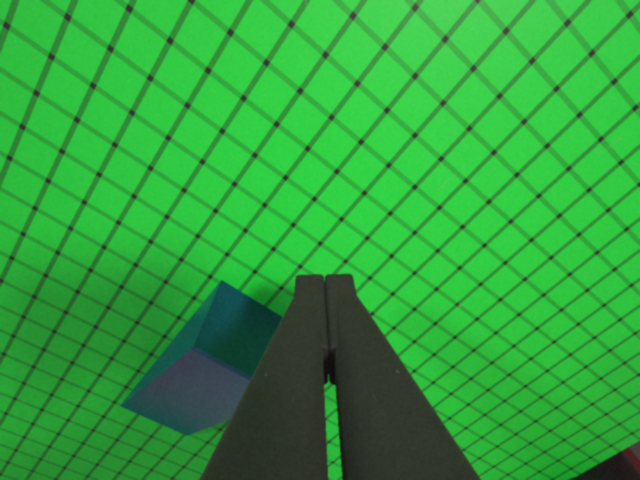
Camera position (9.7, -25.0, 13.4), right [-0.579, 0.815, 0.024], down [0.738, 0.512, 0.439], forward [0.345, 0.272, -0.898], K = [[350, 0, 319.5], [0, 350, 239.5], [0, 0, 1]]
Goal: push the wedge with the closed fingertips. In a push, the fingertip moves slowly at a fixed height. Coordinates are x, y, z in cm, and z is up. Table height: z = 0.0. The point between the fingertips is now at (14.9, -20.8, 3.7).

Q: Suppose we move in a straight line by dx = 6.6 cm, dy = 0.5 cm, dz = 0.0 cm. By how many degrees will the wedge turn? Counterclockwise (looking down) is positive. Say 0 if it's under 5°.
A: -12

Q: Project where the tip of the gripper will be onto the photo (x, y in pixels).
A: (239, 409)

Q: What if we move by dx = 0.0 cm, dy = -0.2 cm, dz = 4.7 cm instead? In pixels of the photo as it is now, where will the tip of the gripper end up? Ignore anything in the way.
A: (326, 411)

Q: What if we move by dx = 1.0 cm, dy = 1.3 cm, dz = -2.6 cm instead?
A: (332, 285)

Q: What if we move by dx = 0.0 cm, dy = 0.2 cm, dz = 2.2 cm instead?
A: (332, 338)

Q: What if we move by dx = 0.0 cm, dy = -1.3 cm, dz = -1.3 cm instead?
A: (294, 253)

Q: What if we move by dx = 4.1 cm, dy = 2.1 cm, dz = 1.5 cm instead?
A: (305, 424)

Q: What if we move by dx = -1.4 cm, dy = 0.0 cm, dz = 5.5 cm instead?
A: (380, 412)
